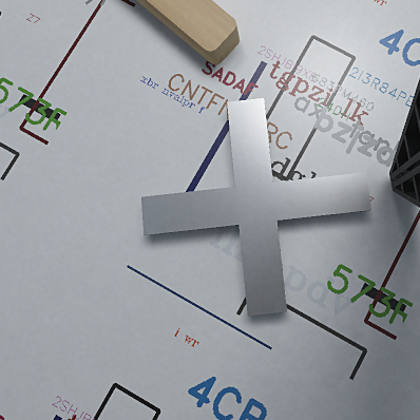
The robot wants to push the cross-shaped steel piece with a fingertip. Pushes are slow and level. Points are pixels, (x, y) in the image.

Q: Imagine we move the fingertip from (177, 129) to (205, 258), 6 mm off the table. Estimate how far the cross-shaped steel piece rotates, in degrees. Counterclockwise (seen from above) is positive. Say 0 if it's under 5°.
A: 36

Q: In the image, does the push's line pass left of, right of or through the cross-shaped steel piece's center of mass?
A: Left of it

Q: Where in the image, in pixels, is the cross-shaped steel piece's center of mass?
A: (256, 204)

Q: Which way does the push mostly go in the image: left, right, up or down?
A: down
